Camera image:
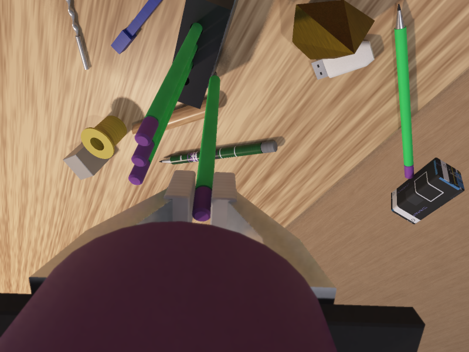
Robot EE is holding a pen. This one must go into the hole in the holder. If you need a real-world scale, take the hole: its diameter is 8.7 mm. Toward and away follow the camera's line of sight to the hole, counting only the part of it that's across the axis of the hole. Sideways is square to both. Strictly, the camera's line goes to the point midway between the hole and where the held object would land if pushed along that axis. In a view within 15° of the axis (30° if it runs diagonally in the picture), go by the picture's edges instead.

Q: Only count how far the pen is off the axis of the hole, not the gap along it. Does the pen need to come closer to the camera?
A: No.

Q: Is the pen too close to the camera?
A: Yes.

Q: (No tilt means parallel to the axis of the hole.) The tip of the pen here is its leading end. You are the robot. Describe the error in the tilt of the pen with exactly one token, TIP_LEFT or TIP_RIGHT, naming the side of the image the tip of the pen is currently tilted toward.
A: TIP_LEFT

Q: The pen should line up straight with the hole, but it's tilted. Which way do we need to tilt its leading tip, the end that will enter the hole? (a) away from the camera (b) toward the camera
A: b

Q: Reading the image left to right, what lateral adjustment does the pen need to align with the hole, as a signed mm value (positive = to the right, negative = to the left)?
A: -18.9 mm
